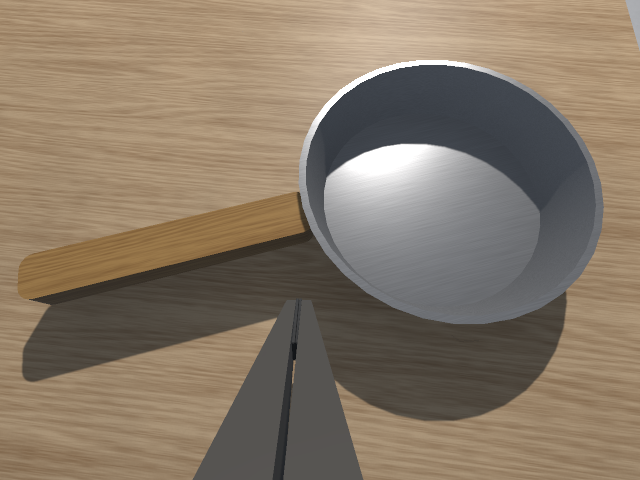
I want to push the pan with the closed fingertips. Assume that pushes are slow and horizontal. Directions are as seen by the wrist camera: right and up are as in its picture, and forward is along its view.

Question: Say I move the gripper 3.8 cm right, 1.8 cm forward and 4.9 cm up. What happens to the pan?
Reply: It slides, and turns clockwise by about 5° (seen from above).

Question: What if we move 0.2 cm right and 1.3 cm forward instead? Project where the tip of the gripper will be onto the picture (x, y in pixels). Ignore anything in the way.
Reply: (305, 301)

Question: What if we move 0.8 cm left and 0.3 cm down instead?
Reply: (281, 313)
